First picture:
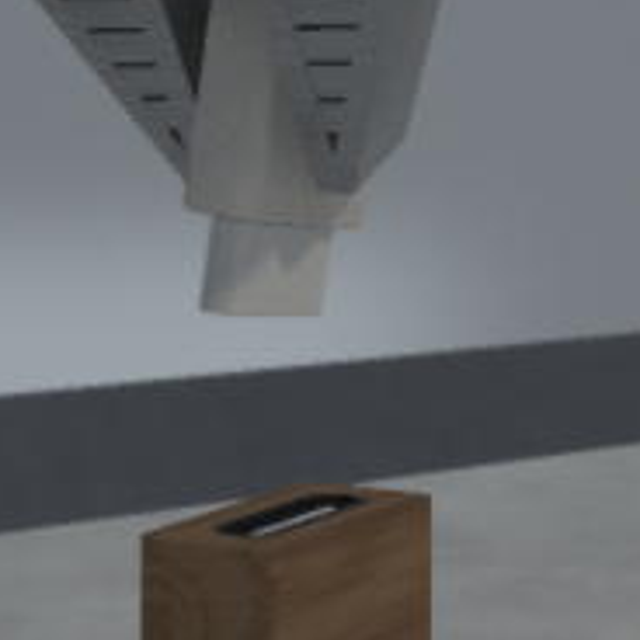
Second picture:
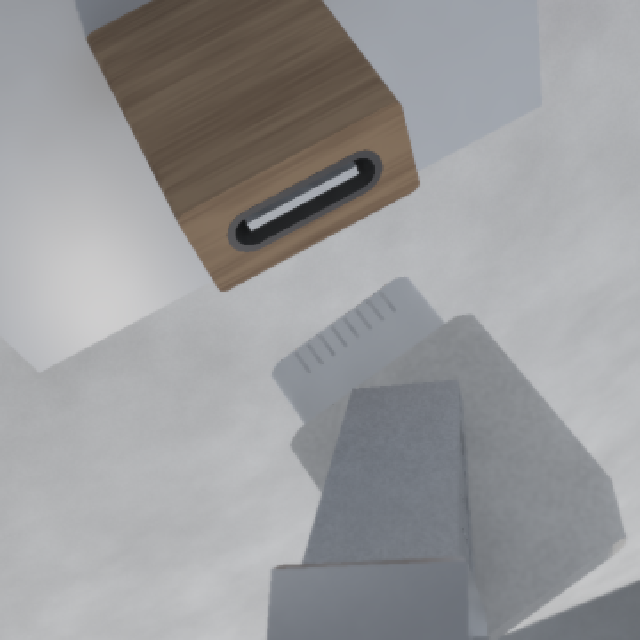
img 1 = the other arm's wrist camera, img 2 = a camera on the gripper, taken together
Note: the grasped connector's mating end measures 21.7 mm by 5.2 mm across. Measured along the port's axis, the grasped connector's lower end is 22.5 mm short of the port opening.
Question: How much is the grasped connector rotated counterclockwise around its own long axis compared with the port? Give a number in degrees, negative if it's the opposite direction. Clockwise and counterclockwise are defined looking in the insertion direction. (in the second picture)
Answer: +4

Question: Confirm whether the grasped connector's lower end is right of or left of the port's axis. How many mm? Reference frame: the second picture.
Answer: left, 4.7 mm

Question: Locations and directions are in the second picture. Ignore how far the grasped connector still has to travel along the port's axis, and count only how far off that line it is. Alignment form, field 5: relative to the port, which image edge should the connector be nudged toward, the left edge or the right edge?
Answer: Right edge

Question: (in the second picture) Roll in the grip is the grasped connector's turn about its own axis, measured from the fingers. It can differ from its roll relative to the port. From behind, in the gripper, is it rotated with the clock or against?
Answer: against

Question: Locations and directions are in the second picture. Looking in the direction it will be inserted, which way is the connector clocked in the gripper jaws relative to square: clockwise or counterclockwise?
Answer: Counterclockwise

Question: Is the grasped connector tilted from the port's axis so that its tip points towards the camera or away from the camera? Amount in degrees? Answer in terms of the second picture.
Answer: towards, 7°

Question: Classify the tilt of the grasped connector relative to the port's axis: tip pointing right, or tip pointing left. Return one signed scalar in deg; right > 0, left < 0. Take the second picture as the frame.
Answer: -6

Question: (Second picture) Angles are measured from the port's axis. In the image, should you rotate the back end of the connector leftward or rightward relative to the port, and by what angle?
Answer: Leftward, 6°
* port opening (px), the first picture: (292, 514)
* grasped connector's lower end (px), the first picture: (261, 313)
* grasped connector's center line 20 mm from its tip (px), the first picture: (288, 128)
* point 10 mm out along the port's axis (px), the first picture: (292, 423)
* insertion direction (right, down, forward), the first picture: [0.00, 1.00, 0.07]
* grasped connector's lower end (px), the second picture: (340, 328)
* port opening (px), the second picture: (305, 202)
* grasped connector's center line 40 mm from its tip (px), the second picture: (531, 580)
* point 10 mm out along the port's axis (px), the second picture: (334, 249)
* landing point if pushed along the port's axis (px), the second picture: (274, 214)
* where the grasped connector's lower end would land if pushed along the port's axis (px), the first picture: (263, 521)

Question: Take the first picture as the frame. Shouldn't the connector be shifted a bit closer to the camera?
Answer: No
